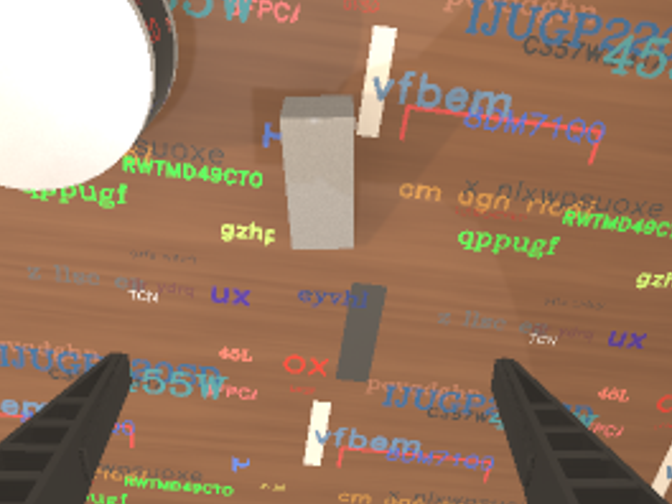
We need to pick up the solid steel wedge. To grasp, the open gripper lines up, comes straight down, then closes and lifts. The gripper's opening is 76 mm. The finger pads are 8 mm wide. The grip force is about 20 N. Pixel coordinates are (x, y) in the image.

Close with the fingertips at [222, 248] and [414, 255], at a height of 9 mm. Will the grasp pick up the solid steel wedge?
No.
